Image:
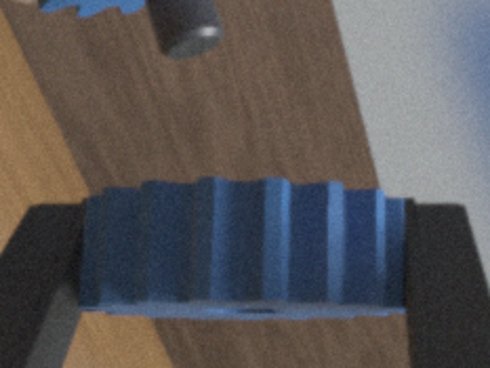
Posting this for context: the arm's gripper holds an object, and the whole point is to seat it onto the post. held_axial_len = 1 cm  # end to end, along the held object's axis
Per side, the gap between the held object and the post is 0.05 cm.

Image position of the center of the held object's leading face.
(248, 204)
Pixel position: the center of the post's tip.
(194, 47)
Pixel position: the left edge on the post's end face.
(167, 56)
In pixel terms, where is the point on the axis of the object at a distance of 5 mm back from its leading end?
(246, 257)
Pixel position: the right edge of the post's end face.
(219, 39)
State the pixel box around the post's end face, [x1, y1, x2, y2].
[167, 35, 220, 59]
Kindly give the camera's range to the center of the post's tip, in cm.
10.7 cm
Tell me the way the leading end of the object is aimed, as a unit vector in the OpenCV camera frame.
[0.00, -0.94, 0.35]
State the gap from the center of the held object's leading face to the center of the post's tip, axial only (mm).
15.5 mm
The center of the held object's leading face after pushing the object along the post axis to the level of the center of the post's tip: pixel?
(201, 60)
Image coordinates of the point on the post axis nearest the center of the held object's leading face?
(241, 196)
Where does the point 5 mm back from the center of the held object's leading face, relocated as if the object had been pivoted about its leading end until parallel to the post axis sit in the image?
(264, 253)
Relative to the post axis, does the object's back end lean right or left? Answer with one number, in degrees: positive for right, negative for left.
-20
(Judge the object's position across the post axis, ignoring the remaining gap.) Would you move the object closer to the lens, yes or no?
Yes
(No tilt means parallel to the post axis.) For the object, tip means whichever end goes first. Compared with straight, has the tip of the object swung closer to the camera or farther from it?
closer
